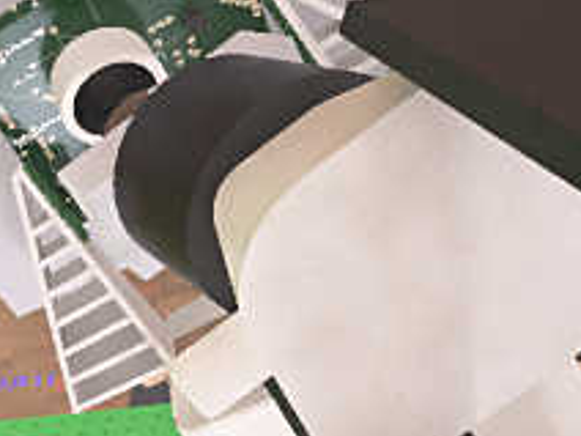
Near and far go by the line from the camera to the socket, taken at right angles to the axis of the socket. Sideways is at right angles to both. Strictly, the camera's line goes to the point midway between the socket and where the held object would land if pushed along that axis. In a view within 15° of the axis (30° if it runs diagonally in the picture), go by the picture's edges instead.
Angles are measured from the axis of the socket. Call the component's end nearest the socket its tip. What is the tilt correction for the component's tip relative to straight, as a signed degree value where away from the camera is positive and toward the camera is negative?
-13°

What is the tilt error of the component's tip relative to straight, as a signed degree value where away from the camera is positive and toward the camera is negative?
+13°

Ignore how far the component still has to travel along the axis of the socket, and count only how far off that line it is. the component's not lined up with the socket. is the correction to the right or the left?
to the left

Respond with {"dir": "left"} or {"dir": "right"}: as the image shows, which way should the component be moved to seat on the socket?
{"dir": "left"}

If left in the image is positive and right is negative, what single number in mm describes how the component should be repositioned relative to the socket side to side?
+1.9 mm

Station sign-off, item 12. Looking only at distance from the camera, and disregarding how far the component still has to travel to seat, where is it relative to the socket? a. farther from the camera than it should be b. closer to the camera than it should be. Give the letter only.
b

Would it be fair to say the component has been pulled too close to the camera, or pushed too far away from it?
pulled

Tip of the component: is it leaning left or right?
Left.

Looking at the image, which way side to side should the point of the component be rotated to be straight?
Right
